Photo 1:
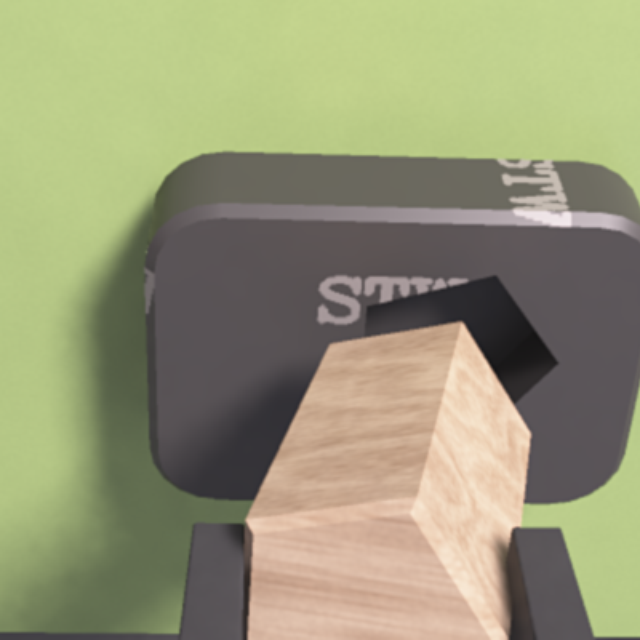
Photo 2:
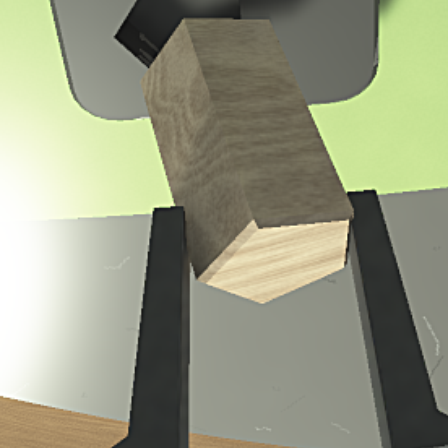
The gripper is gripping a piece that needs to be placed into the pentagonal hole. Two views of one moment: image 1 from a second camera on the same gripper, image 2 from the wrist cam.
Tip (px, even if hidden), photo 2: (211, 60)

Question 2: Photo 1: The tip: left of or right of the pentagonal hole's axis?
Left
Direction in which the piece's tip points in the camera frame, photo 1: [0.18, -0.32, 0.93]
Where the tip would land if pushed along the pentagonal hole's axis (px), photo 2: (210, 29)

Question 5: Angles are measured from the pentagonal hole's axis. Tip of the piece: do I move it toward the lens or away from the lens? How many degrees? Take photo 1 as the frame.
Toward the lens, 15°
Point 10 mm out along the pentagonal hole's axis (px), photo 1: (458, 403)
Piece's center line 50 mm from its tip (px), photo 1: (360, 610)
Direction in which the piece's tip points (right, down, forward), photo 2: [-0.27, -0.68, 0.68]
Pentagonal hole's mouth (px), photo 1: (450, 361)
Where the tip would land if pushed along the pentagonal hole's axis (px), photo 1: (409, 360)
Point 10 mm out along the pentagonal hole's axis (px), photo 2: (183, 55)
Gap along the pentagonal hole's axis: 12.7 mm

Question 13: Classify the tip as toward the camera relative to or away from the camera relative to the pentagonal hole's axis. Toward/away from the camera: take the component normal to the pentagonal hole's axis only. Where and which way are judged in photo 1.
Toward
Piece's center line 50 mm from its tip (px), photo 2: (281, 253)

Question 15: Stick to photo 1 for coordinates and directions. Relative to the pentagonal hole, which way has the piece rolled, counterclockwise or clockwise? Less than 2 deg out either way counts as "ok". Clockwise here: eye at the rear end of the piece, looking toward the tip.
ok
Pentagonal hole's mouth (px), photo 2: (184, 31)
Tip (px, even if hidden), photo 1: (417, 414)

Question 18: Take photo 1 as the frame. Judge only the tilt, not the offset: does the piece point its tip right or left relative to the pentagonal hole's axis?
Right
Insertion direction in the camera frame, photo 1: [-0.04, -0.54, 0.84]
